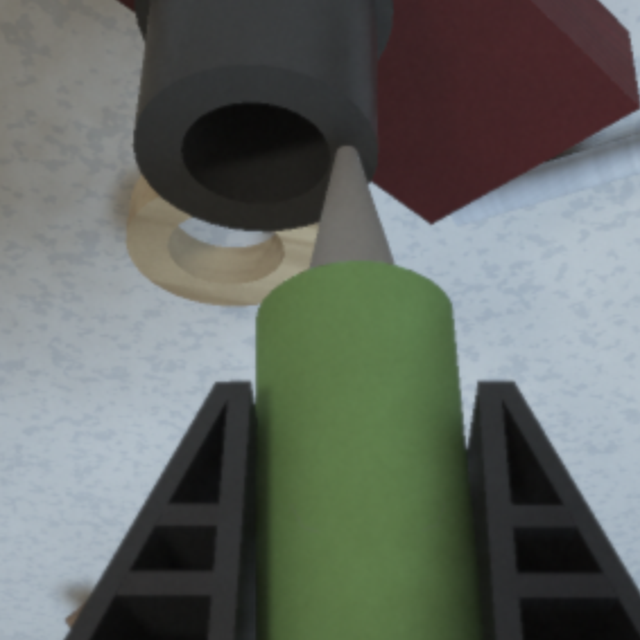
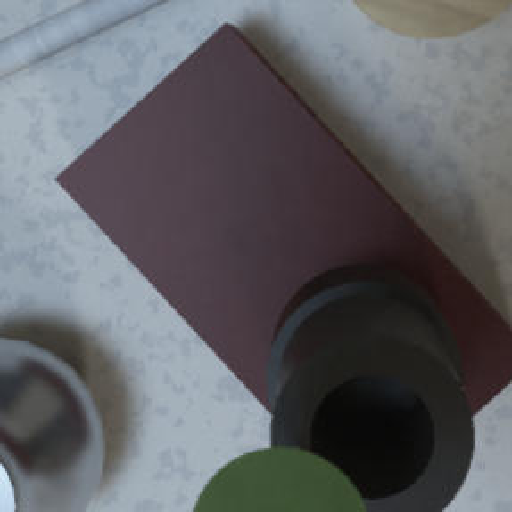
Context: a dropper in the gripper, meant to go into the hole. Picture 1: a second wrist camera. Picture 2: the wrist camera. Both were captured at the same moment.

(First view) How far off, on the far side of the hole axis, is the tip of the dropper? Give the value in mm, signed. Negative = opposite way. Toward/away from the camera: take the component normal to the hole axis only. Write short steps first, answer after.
The first view: tip at (346, 152), hole at (255, 155)
The second view: tip at (295, 454), hole at (372, 437)
Let g be the gap along the axis, d the offset away from the first view's camera, and s the offset to the right in the first view
s ≈ 10.4 mm
In the first view it looks -1.1 mm out along the axis: 0.75 g + 0.67 d - 0.03 s = -1.1
In the second view it looks 1.1 mm out along the axis: 0.38 g - 0.91 d - 0.18 s = 1.1
Solving: g = 1.4 mm, d = -2.7 mm
So: -2.7

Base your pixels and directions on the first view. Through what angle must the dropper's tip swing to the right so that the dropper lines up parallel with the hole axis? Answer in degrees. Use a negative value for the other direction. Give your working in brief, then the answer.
Tip at (346, 152)
50 mm back along its center line: (365, 561)
If it were straight, that would be at (343, 559)
The difference has a component of 22.8 px to the right
At about 10.77 px/mm, that's 22.8 / 10.77 = 2.1 mm
Its back end leans asin(2.1 / 50) = 2° that way, so its tip points to the left
So: 2

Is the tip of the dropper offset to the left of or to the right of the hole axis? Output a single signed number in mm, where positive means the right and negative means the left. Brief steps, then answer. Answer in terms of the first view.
Tip at (346, 152), hole at (255, 155)
Gap along the axis ≈ 1.4 mm
Pushed straight in, it lands at (346, 143)
Its miss has a component of 90.4 px to the right
Scale that way ≈ 8.68 px/mm
Offset = 90.4 / 8.68 = 10.4 mm
So: 10.4
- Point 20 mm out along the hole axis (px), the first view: (247, 296)
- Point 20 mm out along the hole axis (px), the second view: (380, 505)
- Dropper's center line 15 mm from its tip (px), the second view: (286, 505)
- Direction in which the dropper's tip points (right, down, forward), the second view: [0.04, 0.01, 1.00]
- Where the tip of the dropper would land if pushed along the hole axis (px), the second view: (295, 450)

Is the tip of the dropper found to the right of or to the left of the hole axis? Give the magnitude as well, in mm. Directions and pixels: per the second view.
Left, 10.6 mm

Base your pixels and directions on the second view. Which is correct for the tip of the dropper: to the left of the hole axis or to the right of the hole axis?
Left
